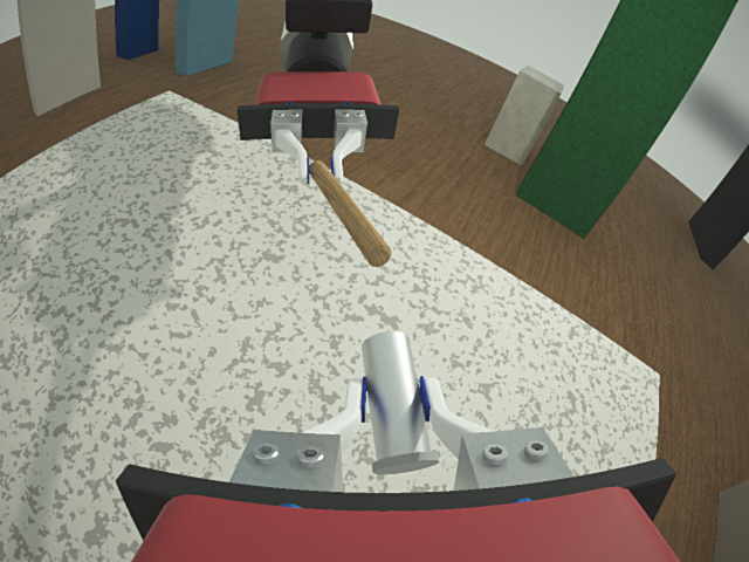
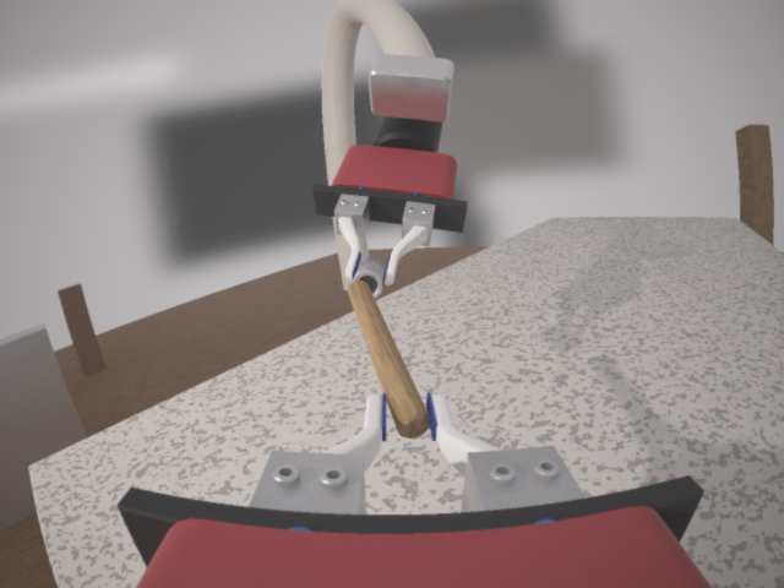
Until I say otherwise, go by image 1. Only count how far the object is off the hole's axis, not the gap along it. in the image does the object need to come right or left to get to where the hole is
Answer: left
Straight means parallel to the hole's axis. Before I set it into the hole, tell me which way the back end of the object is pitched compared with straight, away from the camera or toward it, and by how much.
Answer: Away from the camera by 10.2°
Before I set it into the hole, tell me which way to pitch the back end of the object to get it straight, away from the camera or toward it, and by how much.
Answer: Toward the camera by 10.2°
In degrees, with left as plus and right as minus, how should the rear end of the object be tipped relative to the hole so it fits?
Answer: -16.5°
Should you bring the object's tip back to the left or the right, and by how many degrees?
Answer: The left, 16.5°
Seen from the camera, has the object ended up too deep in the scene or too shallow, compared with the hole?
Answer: Too shallow
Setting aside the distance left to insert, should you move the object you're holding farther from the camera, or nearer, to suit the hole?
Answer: Farther
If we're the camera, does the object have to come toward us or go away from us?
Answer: away from us
